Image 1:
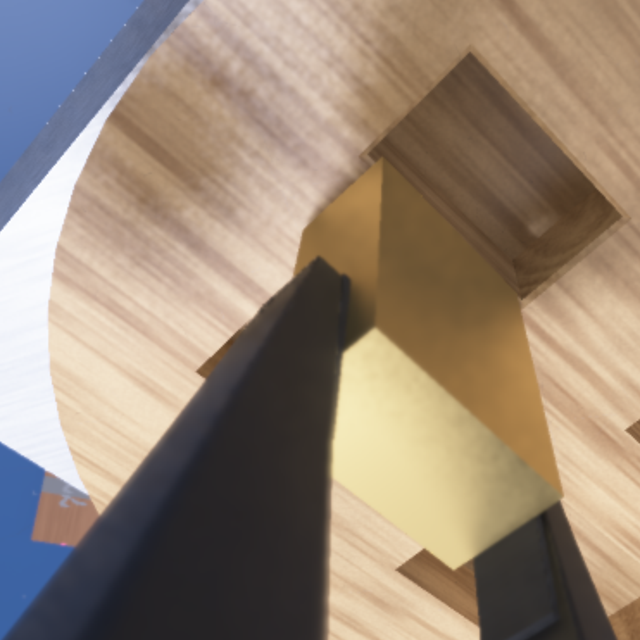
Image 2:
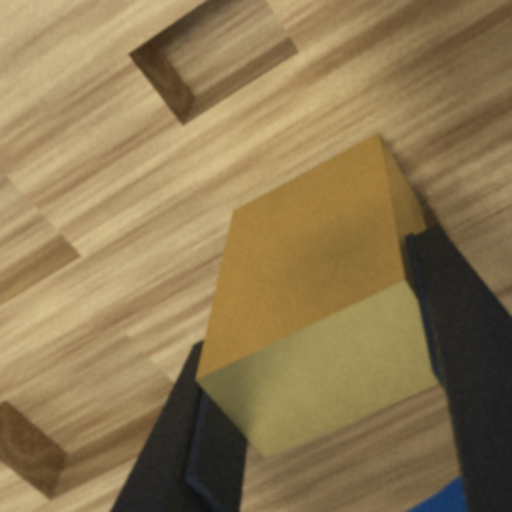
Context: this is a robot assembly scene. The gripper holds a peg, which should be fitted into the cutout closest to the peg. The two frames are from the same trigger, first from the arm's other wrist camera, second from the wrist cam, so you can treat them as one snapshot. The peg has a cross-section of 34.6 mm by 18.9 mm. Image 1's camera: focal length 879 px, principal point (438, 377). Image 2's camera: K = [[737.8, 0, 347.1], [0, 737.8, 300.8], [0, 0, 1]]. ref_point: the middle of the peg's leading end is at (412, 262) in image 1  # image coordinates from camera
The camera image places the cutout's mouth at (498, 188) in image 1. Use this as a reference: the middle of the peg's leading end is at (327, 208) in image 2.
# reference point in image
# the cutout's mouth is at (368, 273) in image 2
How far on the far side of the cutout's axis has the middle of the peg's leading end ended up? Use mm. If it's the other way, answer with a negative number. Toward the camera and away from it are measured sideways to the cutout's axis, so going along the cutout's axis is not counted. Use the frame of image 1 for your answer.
10.7

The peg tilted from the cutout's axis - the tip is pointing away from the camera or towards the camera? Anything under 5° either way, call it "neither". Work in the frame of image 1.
neither

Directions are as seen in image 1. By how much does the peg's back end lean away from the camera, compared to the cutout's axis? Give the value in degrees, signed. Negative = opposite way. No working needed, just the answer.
0

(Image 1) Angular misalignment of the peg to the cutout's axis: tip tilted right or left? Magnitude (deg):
0°

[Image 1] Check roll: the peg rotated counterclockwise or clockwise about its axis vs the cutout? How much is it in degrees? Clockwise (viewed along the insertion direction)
clockwise, 2°

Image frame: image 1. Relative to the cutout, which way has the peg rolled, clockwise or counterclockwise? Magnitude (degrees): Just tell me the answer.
clockwise, 2°

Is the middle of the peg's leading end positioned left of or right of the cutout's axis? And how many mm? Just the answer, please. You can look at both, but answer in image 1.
left, 16.2 mm

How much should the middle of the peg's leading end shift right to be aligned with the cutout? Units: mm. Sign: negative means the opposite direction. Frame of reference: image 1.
16.2
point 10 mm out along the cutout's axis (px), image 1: (504, 211)
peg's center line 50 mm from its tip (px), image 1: (417, 436)
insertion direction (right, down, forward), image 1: [-0.03, -0.55, 0.83]
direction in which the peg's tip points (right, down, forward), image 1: [-0.04, -0.56, 0.83]
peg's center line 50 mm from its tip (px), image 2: (329, 356)
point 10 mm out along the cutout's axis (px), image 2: (370, 298)
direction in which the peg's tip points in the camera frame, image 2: [-0.03, -0.56, 0.83]
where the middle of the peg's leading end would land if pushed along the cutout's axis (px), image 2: (327, 205)
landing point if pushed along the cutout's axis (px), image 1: (412, 257)
